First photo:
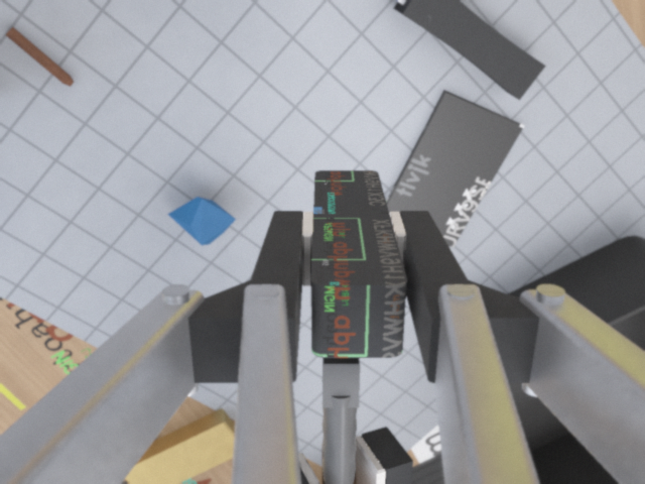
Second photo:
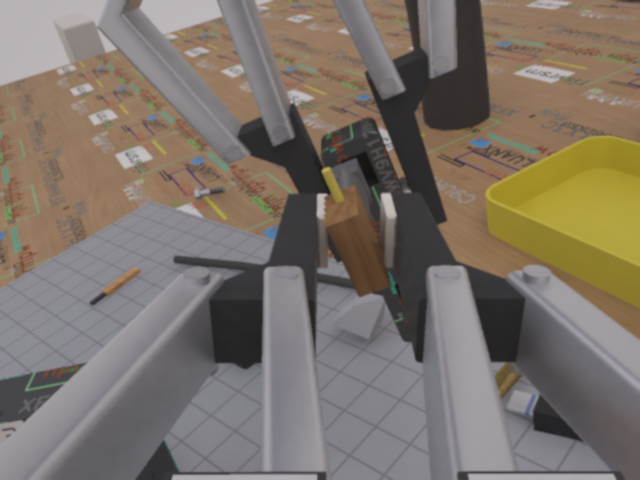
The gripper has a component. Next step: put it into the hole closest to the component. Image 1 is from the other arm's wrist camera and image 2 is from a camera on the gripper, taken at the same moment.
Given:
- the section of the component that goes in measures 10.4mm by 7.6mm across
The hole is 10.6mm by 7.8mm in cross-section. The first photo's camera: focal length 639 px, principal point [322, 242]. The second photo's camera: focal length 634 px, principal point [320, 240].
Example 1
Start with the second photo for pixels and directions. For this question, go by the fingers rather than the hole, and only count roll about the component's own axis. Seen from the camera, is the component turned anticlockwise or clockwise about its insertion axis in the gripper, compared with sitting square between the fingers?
Anticlockwise
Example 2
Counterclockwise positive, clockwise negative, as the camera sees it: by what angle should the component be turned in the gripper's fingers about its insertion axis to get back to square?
-23°
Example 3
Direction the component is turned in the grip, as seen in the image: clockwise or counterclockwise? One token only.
counterclockwise
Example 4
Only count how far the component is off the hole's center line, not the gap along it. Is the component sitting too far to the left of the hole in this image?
Yes
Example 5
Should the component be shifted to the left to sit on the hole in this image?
No
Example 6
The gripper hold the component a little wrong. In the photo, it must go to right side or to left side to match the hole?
Right side
